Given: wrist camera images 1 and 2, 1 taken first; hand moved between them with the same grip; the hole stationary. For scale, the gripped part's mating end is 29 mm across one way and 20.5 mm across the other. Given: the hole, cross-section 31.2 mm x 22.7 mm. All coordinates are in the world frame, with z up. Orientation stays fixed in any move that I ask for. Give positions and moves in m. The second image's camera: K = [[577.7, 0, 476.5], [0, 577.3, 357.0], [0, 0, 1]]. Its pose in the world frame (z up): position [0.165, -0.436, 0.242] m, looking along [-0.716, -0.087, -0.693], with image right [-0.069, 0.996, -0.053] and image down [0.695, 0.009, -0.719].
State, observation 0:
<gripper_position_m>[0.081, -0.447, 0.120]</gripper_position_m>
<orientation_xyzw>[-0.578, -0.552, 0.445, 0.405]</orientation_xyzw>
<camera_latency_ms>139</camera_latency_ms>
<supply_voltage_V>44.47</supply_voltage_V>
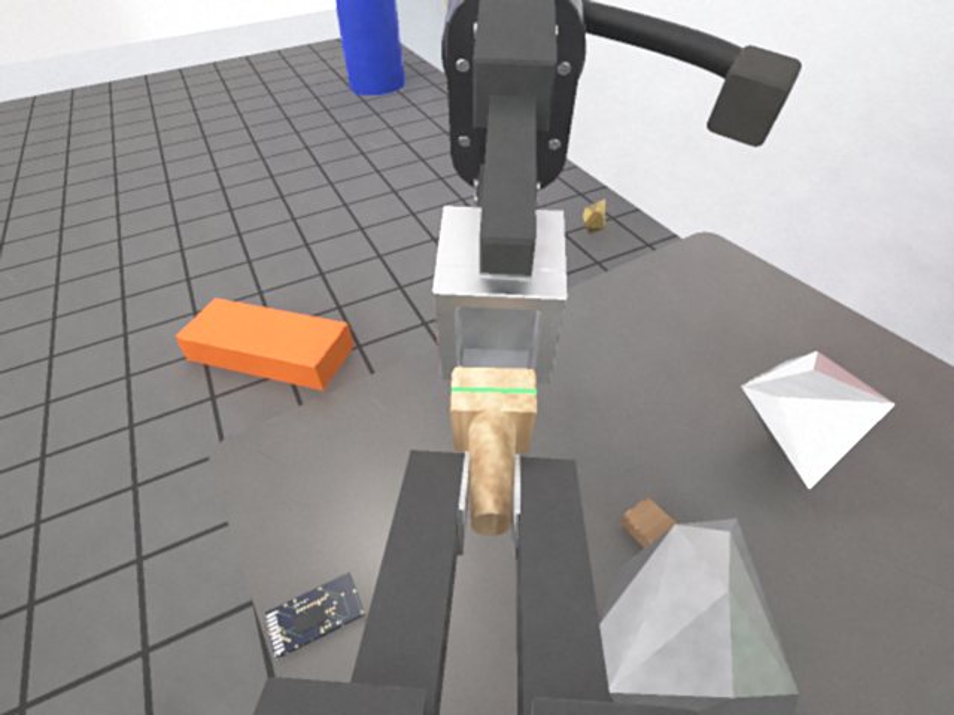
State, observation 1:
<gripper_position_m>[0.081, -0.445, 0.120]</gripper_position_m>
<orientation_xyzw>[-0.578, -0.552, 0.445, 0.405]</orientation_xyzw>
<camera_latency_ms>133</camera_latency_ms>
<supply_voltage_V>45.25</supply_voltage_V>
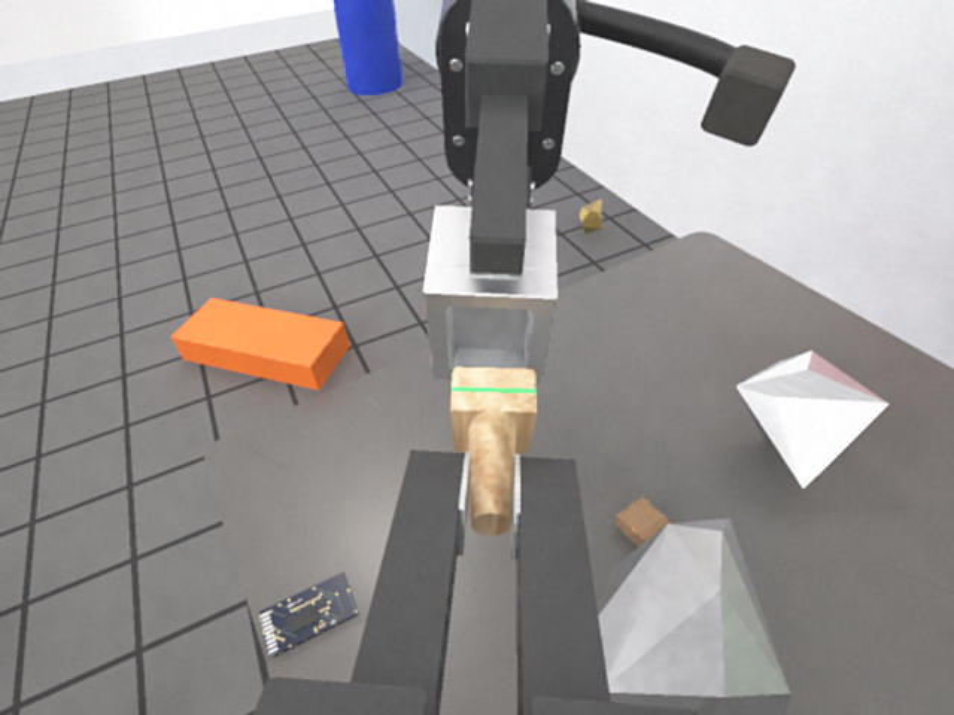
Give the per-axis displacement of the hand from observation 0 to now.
[0.000, 0.002, 0.000]

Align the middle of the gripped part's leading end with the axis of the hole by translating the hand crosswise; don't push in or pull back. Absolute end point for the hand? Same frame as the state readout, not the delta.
[0.080, -0.447, 0.114]
